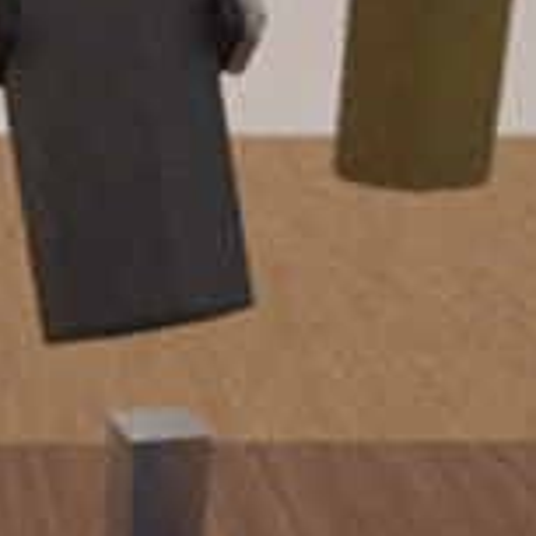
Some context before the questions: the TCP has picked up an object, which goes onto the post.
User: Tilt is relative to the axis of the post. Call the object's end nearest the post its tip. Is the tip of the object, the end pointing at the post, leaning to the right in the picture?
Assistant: Yes
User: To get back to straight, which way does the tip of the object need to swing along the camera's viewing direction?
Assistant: Away from the camera
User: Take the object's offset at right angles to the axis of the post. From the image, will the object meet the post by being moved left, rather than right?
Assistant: No
